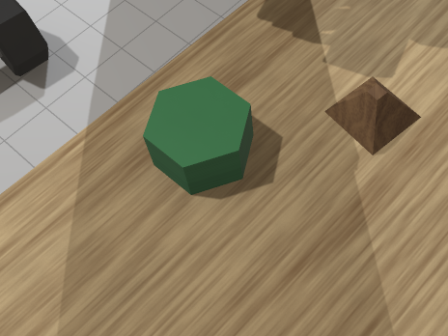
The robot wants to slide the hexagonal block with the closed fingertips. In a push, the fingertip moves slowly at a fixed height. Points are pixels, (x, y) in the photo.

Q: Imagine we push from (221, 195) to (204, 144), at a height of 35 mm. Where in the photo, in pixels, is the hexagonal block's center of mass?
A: (201, 135)

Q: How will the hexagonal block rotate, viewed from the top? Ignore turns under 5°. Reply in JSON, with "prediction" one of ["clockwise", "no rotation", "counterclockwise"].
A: {"prediction": "no rotation"}
